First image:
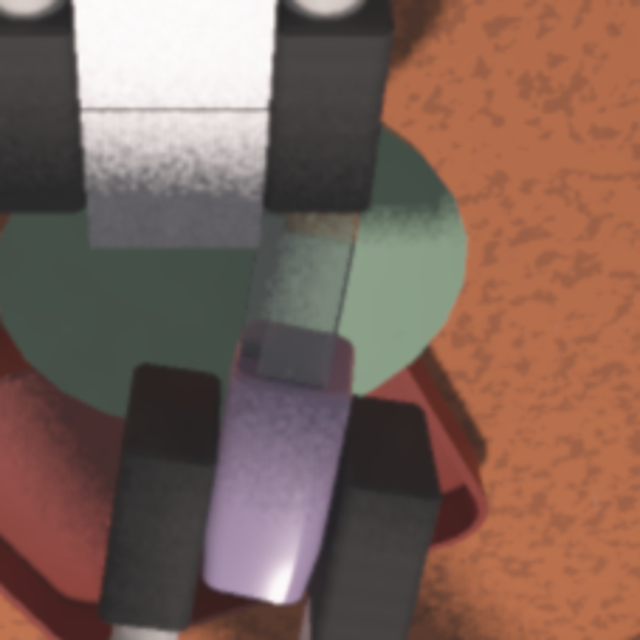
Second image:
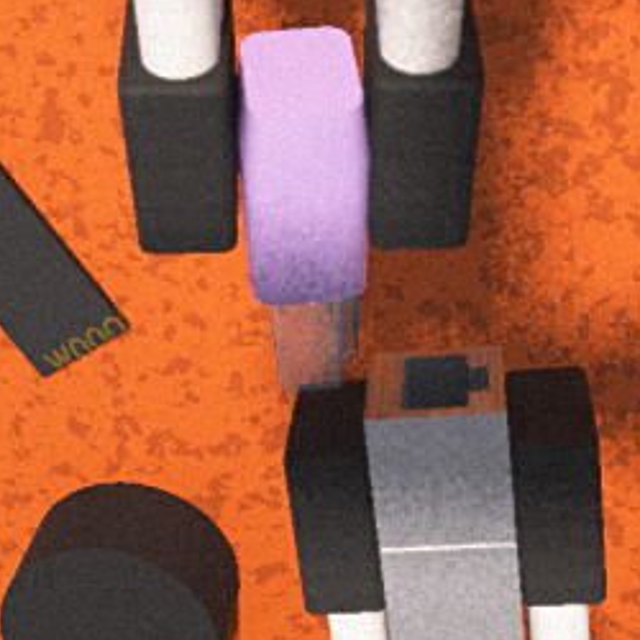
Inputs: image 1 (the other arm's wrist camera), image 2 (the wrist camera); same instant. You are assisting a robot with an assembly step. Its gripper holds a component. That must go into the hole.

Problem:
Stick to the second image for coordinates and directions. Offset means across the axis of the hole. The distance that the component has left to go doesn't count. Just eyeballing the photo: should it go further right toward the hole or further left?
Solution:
It should go further right.
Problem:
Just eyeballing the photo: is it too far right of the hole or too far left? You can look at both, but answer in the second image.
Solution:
It's too far left.
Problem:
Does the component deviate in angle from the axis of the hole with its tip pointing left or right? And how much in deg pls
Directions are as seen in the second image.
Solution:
left, 5 degrees
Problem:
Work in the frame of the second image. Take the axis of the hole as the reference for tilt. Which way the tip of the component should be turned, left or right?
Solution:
It should be turned to the right.
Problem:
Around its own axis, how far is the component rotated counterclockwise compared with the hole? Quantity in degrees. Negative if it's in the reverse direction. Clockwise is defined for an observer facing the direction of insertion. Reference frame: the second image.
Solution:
10
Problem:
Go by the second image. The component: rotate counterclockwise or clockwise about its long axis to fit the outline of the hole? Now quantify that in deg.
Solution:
clockwise, 10 degrees
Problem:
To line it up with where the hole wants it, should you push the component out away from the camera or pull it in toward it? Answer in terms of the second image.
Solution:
Pull in
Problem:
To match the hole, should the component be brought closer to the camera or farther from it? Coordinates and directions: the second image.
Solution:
Closer
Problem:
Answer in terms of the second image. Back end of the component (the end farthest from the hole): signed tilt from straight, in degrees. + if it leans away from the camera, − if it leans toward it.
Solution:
-24°
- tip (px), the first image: (323, 213)
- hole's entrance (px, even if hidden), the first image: (174, 184)
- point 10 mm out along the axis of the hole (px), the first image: (174, 258)
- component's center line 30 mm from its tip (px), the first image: (270, 486)
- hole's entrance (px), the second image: (435, 381)
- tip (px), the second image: (305, 349)
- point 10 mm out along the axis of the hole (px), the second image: (426, 298)
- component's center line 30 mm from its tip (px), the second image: (301, 146)
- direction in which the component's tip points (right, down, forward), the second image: [0.02, 0.69, 0.73]
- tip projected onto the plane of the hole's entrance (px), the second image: (310, 386)
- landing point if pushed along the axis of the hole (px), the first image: (326, 178)
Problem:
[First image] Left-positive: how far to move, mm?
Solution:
13.7 mm
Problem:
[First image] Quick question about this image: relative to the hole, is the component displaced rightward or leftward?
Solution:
It's displaced rightward.
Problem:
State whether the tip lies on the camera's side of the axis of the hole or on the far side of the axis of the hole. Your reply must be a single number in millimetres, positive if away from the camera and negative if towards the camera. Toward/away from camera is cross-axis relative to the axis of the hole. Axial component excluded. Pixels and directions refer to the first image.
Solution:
1.7
